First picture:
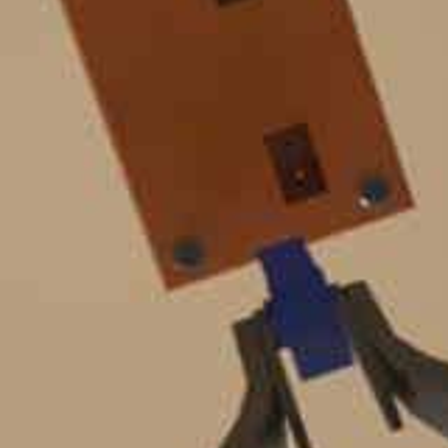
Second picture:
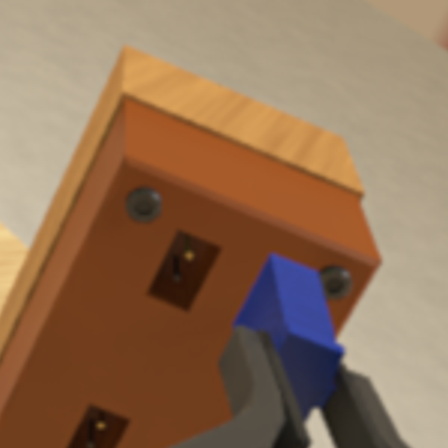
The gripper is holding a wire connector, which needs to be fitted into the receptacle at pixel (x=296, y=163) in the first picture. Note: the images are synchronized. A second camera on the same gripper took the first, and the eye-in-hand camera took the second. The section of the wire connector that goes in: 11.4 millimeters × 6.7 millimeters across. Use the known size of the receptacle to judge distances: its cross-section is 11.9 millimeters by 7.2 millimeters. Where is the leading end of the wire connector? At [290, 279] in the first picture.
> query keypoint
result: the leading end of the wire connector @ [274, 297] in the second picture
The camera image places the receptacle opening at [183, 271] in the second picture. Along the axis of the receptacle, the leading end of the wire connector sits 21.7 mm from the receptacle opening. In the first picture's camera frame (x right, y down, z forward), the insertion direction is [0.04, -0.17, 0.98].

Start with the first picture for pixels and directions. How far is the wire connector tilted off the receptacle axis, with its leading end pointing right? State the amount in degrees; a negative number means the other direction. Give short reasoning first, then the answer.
Leading end at [290, 279]
20 mm back along its center line: [309, 320]
If it were straight, that would be at [309, 320]
The difference has a component of 0.0 px left
At about 8.01 px/mm, that's 0.0 / 8.01 = 0.0 mm
Its tail end leans asin(0.0 / 20) = 0° that way
Final answer: 0

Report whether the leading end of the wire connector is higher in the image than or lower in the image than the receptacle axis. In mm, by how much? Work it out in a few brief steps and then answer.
Leading end at [290, 279], receptacle at [296, 163]
Gap along the axis ≈ 21.7 mm
Pushed straight in, it lands at [275, 243]
Its miss has a component of 79.9 px down in the image
Scale that way ≈ 6.24 px/mm
Offset = 79.9 / 6.24 = 12.8 mm
Final answer: Lower, 12.8 mm

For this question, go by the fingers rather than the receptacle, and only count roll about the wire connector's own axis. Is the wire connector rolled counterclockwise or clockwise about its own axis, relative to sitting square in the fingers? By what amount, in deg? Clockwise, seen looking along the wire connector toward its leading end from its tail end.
Counterclockwise, 1 deg
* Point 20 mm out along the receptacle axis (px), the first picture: [313, 188]
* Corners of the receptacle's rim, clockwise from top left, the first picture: [262, 136], [306, 120], [330, 191], [286, 206]
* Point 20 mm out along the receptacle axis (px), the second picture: [188, 337]
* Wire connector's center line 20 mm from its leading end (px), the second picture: [290, 375]
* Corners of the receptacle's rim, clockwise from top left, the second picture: [178, 229], [222, 247], [188, 312], [144, 294]
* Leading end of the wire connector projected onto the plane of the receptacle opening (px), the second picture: [260, 228]

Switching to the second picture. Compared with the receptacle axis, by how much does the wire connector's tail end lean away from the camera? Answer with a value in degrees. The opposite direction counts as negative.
0

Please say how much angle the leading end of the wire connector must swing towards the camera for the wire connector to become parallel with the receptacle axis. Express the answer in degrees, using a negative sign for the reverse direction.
0
